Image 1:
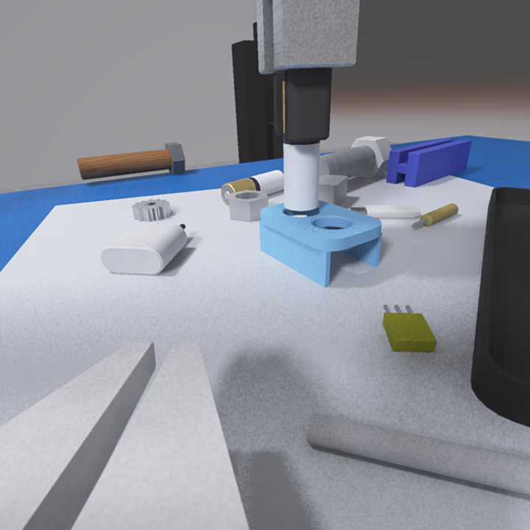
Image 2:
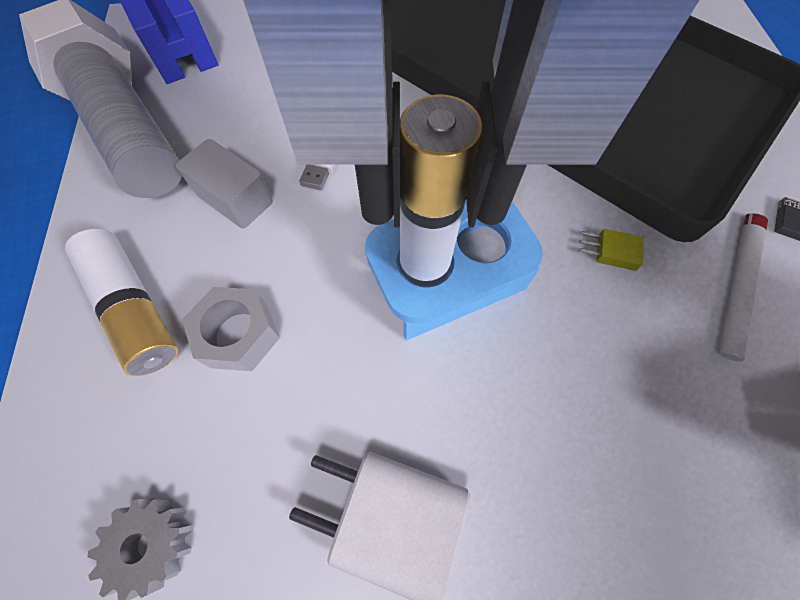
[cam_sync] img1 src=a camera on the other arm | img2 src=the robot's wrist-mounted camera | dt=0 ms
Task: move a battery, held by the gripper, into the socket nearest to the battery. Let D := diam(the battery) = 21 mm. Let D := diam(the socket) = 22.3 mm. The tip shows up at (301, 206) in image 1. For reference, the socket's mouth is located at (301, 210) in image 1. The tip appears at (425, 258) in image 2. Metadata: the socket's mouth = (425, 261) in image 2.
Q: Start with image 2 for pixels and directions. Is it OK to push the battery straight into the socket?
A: Yes. It's lined up and straight, so push it straight in.
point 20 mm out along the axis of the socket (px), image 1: (301, 178)
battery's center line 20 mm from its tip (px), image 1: (301, 173)
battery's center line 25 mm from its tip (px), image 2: (429, 223)
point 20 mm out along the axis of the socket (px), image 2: (428, 235)
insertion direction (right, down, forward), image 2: [0.00, 0.39, 0.92]
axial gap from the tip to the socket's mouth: 3 mm
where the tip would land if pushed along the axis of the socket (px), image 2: (424, 261)
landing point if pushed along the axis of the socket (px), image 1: (301, 210)
